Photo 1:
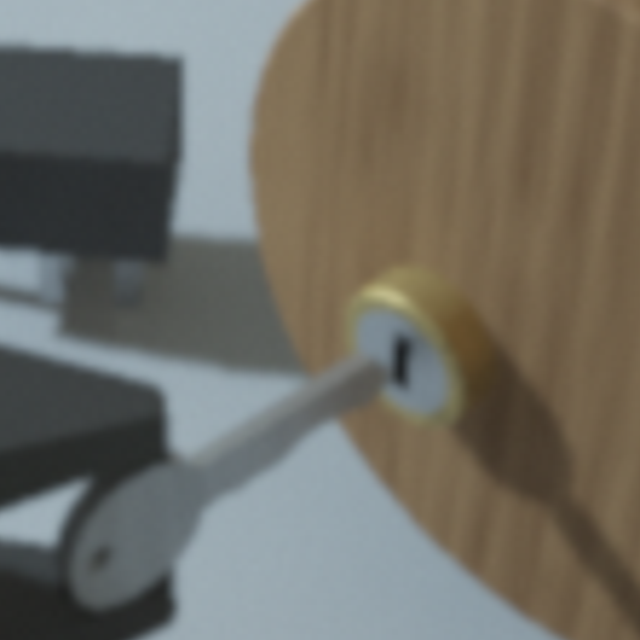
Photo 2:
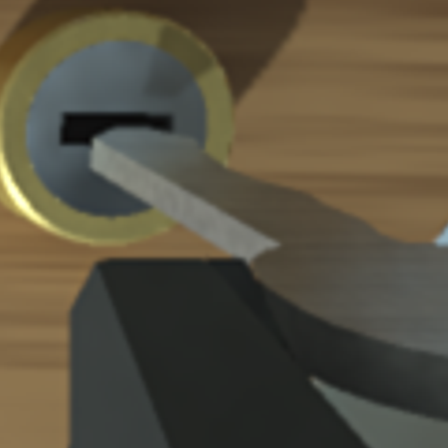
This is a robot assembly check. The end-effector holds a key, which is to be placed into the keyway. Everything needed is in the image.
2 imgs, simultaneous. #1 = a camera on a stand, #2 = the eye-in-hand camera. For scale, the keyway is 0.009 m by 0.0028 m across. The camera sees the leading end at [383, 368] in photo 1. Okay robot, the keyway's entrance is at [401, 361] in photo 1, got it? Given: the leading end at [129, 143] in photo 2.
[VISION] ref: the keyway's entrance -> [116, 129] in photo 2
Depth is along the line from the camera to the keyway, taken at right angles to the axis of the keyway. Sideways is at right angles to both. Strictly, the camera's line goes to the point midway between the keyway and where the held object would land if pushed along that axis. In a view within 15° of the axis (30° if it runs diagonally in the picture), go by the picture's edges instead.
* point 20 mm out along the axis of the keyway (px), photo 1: [292, 445]
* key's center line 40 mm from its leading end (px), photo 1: [128, 527]
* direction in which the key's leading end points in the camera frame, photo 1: [0.80, -0.43, 0.41]
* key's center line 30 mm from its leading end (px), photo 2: [355, 267]
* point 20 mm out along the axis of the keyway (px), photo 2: [241, 165]
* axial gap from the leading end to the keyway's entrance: 2.6 mm
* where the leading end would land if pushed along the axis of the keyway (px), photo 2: [115, 139]
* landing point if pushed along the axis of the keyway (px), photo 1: [396, 358]
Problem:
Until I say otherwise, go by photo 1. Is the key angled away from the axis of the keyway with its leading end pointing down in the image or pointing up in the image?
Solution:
down
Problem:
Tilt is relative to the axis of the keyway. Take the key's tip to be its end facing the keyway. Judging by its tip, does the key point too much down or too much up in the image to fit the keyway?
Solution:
down
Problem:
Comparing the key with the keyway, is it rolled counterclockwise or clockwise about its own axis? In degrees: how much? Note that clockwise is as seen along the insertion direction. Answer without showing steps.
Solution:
counterclockwise, 1 deg
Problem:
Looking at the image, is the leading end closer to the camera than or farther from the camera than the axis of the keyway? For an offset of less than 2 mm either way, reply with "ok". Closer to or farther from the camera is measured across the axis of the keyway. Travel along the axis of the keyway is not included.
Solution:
ok
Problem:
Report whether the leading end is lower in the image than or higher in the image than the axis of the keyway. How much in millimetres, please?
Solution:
higher, 0.6 mm
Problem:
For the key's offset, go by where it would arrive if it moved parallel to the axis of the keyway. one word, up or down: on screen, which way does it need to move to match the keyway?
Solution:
down
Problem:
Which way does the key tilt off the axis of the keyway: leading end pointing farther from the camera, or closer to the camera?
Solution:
closer
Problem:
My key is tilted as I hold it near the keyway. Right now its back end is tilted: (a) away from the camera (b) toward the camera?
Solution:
a
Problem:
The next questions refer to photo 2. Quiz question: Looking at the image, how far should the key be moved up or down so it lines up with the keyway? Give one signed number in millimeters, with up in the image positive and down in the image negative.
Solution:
+0.7 mm
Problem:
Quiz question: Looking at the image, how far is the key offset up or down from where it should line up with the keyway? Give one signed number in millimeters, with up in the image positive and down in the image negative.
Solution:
-0.7 mm
